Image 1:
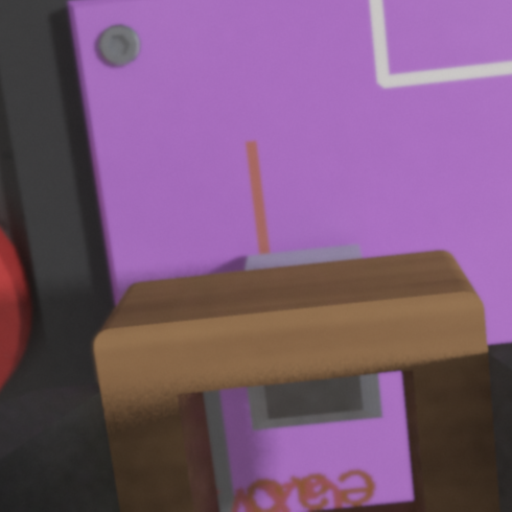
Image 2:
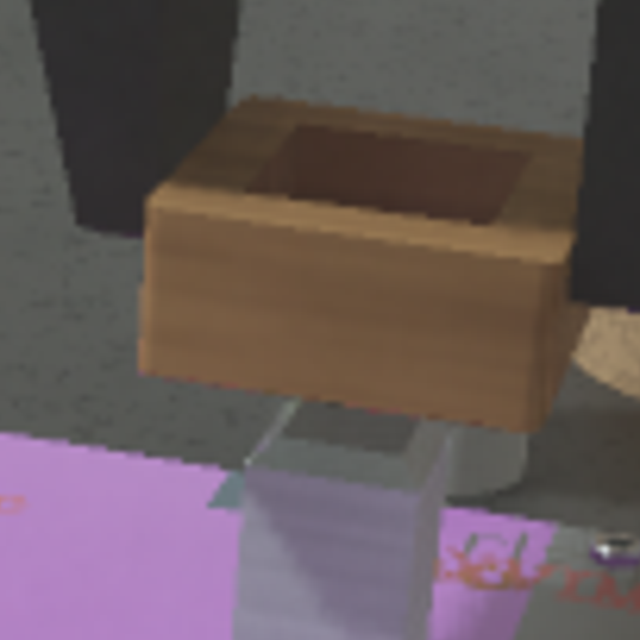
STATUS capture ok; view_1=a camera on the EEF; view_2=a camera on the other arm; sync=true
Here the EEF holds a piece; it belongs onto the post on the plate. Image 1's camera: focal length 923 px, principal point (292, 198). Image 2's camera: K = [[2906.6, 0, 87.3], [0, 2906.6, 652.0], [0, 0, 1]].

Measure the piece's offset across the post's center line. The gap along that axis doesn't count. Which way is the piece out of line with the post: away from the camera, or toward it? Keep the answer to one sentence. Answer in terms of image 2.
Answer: It is out of line away from the camera.
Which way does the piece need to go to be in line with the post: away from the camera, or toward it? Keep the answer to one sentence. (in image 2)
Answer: It needs to go toward the camera.
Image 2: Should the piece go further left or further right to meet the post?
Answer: left
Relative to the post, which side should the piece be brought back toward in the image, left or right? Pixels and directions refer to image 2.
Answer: Left
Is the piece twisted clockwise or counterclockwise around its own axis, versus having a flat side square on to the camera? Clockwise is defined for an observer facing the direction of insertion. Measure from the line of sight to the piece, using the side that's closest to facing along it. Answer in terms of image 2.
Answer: Clockwise
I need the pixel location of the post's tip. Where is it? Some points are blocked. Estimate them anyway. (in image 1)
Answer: (310, 370)
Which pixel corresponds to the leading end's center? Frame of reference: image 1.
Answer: (306, 419)
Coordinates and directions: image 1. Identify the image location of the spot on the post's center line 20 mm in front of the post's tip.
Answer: (312, 472)
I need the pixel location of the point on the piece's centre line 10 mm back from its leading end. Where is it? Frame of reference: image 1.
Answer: (307, 474)
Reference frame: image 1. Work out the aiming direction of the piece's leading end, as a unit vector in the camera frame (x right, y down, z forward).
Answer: [0.01, -0.20, 0.98]
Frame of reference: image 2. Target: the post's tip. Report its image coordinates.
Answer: (353, 423)
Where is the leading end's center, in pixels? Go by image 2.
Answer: (375, 335)
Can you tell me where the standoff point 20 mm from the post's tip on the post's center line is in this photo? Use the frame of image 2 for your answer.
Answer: (378, 164)
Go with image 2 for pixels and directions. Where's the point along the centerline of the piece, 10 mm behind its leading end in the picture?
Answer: (388, 206)
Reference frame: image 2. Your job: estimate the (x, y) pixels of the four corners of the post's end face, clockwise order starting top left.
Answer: (306, 392), (426, 410), (401, 456), (278, 436)
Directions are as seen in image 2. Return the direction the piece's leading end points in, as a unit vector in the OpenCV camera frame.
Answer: [-0.04, 0.89, 0.46]
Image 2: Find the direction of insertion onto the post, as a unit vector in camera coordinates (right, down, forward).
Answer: [-0.05, 0.89, 0.46]
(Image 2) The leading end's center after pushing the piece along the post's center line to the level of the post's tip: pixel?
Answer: (367, 414)
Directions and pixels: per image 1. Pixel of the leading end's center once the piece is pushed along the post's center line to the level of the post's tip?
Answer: (306, 391)
